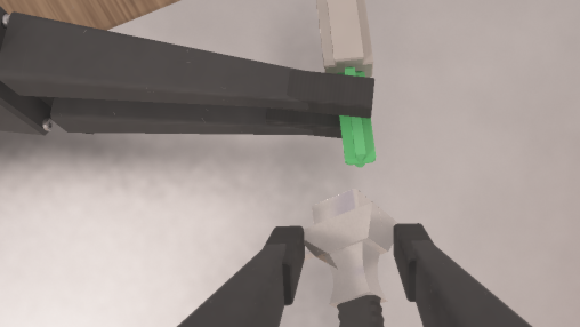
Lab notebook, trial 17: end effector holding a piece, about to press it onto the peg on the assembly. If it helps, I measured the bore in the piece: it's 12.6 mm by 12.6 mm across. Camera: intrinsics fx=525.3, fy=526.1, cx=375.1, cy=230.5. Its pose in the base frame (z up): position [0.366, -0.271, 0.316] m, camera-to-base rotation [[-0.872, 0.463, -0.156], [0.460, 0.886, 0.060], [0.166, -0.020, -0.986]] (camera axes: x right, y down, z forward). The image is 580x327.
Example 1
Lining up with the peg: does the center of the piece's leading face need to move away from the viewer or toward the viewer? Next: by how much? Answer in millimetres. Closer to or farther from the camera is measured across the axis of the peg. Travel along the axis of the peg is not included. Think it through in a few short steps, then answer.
Leading end at [345, 207], peg at [360, 163]
Gap along the axis ≈ 18.7 mm
Pushed straight on, it lands at [340, 156]
Its miss has a component of 9.1 px toward the viewer
Scale that way ≈ 0.94 px/mm
Offset = 9.1 / 0.94 = 9.7 mm
Answer: away, 9.7 mm

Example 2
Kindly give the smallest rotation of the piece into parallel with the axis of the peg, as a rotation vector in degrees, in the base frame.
[-14, 5, 1]

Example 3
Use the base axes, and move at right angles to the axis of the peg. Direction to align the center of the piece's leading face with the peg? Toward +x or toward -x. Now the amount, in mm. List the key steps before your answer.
Move to the right ≈ 7.3 mm, along [-0.93, 0.35, 0.14]
Move away from the viewer ≈ 9.7 mm, along [-0.05, 0.24, -0.97]
x: 7.3 × -0.93 + 9.7 × -0.05 = -7.3 mm
Answer: -x, 7.3 mm

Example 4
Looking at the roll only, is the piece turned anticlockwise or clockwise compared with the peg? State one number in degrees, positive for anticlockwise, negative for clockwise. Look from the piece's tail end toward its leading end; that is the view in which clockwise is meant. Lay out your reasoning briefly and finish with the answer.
Across its leading end, its midline runs from [324, 215] to [368, 197]
Matched to the peg, that would run from [320, 209] to [371, 204]
So it's rolled about 29° anticlockwise
Answer: 29

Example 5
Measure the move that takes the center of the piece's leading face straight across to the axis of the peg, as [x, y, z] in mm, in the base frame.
[-7.3, 4.9, -8.4]

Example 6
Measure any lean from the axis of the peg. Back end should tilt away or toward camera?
away

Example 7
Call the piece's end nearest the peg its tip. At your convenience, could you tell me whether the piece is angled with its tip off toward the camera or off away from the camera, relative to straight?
Away

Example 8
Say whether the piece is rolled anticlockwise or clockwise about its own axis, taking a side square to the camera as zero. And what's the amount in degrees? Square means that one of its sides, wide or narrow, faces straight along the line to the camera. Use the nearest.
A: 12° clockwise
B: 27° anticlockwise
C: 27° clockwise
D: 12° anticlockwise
B

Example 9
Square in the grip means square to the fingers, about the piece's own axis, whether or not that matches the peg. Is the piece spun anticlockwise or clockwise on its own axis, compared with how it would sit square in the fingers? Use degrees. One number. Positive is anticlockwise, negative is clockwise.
30

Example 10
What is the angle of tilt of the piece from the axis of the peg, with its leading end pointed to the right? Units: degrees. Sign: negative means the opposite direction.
-1

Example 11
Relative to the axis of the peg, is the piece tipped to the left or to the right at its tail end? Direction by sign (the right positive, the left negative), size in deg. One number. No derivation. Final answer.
1

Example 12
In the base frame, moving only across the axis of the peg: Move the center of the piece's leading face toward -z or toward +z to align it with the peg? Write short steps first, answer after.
Move to the right ≈ 7.3 mm, along [-0.93, 0.35, 0.14]
Move away from the viewer ≈ 9.7 mm, along [-0.05, 0.24, -0.97]
z: 7.3 × 0.14 + 9.7 × -0.97 = -8.4 mm
Answer: -z
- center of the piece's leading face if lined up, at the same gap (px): [367, 211]
